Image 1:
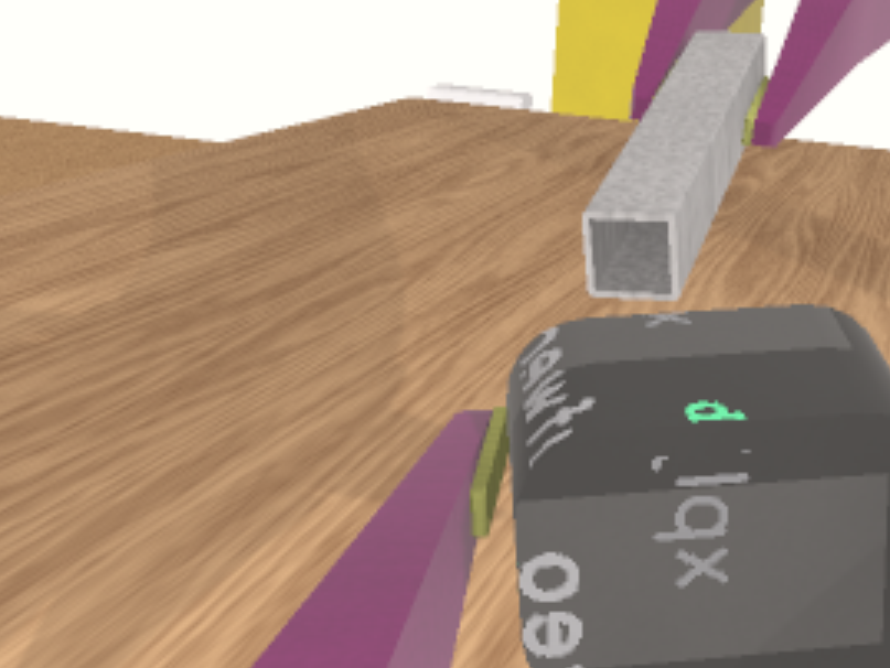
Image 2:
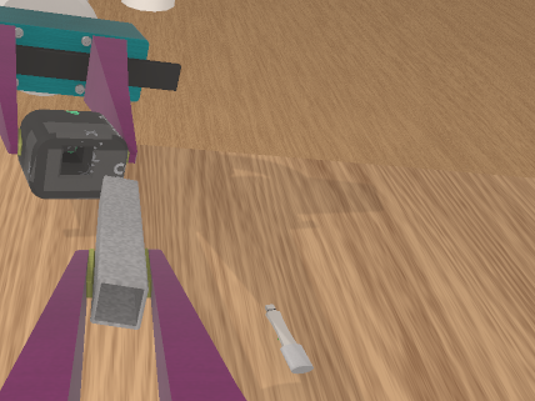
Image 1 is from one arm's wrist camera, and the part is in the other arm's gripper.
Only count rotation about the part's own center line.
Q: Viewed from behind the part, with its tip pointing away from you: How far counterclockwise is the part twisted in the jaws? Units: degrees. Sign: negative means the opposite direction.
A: -10.4
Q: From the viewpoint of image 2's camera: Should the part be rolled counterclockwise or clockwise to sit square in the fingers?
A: counterclockwise
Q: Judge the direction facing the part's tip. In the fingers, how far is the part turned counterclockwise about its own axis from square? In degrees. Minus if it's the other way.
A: +10.4
